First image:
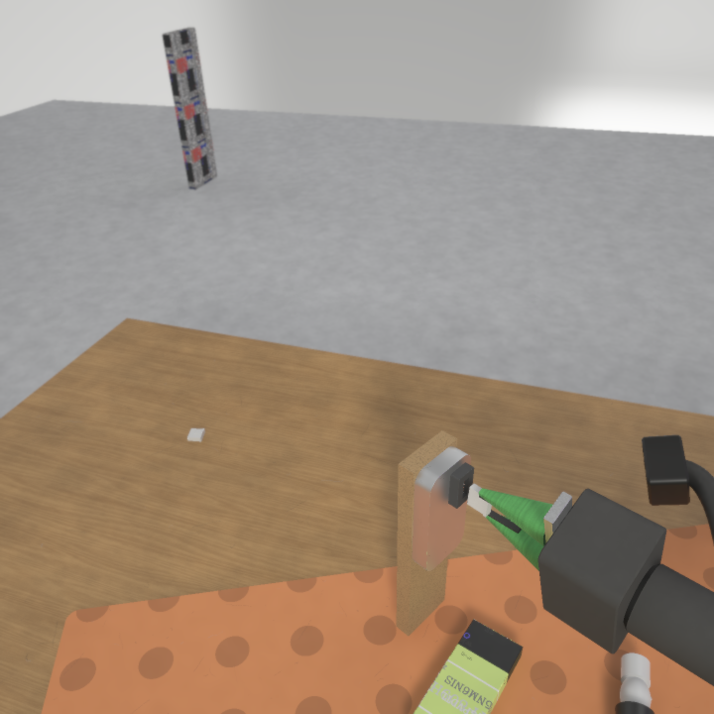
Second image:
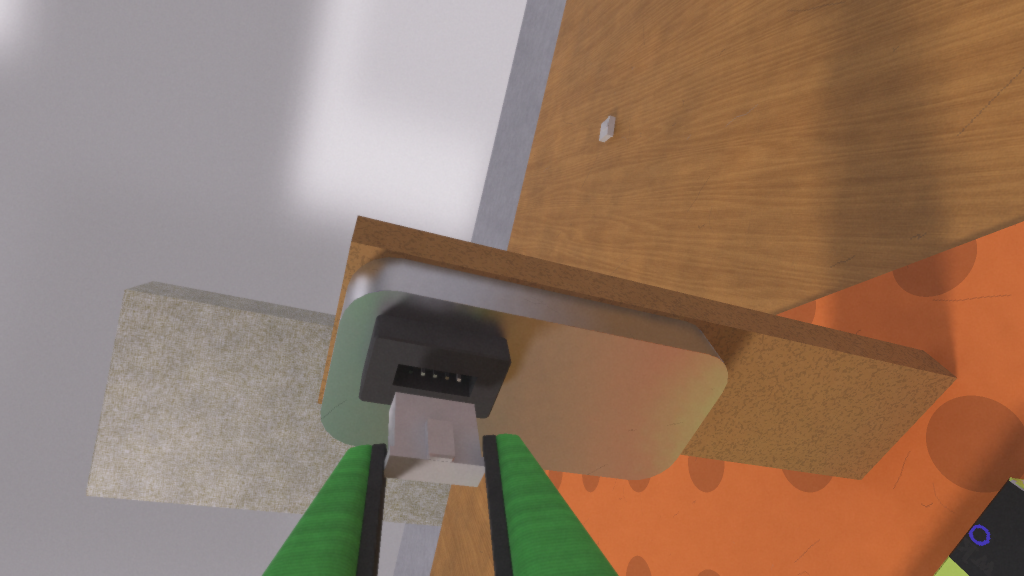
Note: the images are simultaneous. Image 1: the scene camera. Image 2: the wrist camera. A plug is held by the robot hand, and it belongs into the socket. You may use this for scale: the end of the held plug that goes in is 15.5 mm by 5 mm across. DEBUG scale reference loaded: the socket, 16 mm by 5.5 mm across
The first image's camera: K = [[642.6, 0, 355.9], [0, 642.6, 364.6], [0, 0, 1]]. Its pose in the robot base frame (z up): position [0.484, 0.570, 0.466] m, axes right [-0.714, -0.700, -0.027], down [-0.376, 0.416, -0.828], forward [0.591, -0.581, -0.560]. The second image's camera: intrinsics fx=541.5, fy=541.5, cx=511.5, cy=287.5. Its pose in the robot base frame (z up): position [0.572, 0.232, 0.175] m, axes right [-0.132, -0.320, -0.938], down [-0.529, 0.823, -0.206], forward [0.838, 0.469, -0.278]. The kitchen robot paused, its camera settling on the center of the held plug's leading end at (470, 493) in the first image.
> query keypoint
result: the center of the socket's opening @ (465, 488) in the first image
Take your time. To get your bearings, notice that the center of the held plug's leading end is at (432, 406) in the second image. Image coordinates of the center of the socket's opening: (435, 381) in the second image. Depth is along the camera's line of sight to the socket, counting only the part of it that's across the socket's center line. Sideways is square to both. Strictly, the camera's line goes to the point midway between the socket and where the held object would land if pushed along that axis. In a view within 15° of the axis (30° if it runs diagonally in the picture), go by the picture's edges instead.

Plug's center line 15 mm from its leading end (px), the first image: (489, 505)
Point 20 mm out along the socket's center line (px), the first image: (490, 503)
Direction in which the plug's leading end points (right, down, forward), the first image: [-0.71, -0.40, 0.58]
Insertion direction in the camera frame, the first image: [-0.71, -0.38, 0.59]
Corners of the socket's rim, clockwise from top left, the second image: (398, 363), (477, 377), (469, 397), (392, 385)
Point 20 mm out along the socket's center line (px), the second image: (436, 460)
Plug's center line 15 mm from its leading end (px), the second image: (435, 469)
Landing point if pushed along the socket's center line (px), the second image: (432, 388)
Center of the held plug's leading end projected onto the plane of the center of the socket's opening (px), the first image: (463, 489)

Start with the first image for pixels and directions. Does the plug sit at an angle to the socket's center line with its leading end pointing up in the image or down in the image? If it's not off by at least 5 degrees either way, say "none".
none

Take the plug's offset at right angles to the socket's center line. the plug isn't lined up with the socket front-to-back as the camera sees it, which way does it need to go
back, away from the camera

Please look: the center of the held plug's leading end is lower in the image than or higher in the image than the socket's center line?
Lower

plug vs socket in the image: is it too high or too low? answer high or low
low

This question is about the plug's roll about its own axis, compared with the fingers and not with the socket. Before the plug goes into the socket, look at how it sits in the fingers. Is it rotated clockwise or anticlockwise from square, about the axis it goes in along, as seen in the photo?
It's rotated clockwise from square.

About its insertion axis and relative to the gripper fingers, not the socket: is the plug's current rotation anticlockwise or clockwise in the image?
clockwise
